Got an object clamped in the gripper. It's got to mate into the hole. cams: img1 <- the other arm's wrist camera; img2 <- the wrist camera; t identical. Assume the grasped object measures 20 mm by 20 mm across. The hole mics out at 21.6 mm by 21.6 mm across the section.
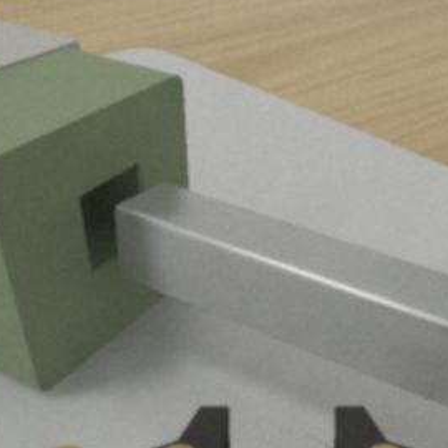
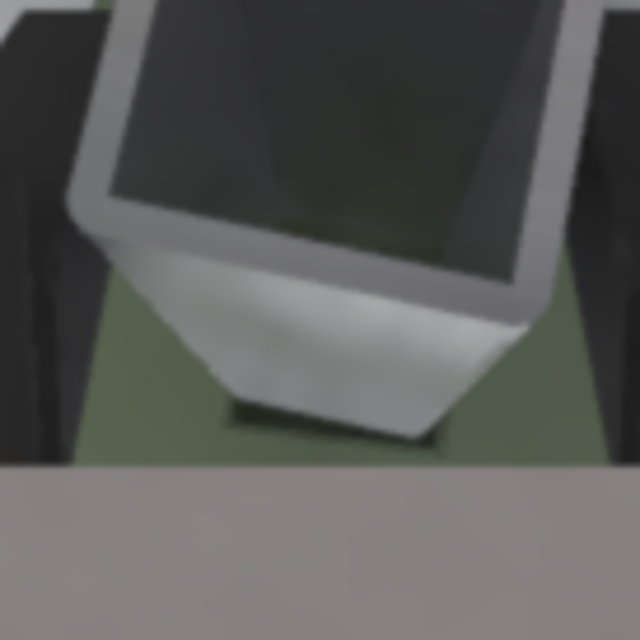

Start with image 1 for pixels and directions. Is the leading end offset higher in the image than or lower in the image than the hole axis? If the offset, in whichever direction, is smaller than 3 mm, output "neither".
neither

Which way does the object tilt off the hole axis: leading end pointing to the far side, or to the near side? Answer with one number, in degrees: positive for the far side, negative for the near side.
0

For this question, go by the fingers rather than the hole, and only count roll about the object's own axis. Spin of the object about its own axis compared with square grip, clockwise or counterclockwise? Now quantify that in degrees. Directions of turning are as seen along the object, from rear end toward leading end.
12° clockwise

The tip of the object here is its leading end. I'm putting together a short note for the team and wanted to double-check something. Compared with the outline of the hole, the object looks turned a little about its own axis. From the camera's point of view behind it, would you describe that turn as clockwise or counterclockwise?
Clockwise

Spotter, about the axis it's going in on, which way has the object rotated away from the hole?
Clockwise
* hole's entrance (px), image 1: (116, 218)
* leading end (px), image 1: (143, 229)
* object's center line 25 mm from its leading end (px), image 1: (225, 258)
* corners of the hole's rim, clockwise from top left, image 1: (81, 197), (139, 164), (146, 235), (93, 272)
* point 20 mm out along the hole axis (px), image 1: (179, 241)
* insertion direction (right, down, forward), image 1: [-0.87, -0.34, 0.36]
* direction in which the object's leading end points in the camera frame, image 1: [-0.87, -0.34, 0.36]
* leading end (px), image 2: (346, 315)
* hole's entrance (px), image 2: (347, 327)
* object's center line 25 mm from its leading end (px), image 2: (346, 291)
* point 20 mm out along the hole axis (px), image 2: (348, 310)
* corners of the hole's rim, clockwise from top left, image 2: (258, 209), (462, 235), (439, 449), (229, 422)
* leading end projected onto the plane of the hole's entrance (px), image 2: (345, 322)
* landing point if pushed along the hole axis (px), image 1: (117, 219)
